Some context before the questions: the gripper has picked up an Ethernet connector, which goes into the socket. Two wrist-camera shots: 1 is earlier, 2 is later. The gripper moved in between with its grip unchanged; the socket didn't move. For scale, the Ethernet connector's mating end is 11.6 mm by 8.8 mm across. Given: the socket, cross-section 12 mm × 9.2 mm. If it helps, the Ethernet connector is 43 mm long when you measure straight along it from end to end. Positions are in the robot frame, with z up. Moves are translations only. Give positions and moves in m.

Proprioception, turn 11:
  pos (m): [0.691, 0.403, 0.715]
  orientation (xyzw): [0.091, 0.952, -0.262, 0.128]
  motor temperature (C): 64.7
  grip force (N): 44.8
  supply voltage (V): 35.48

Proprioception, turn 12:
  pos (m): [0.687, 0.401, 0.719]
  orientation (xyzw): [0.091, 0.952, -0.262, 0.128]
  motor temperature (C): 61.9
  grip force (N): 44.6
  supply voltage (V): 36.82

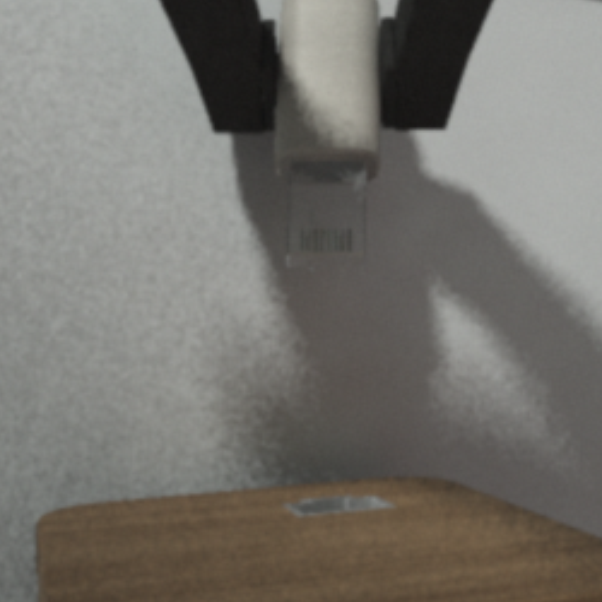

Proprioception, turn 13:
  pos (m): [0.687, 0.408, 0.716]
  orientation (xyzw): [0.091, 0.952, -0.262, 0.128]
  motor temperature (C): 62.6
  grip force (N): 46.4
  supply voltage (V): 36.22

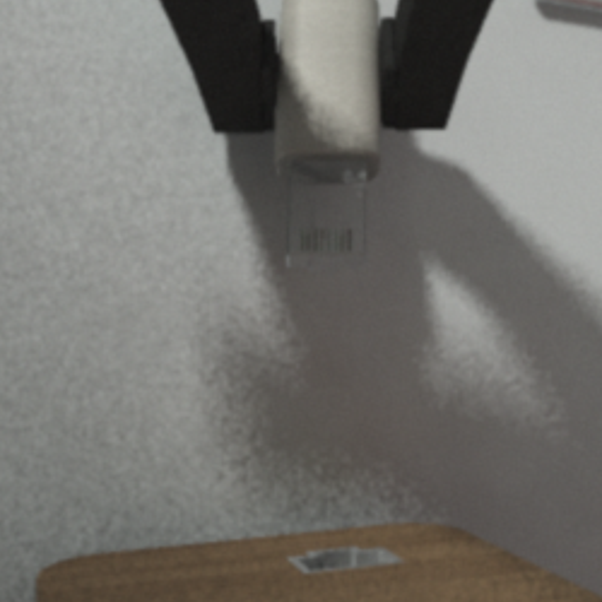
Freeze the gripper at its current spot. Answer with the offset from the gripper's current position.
[0.000, 0.000, 0.000]
